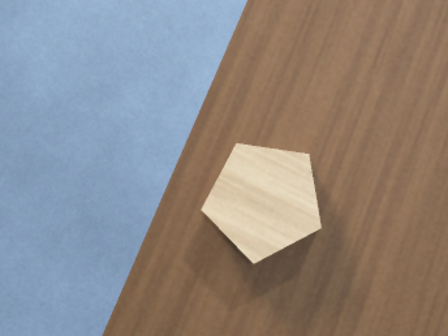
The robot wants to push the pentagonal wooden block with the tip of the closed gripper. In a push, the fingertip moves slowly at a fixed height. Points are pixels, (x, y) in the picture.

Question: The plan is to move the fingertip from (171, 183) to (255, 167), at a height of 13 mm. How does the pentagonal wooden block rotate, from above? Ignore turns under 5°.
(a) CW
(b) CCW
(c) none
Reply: a
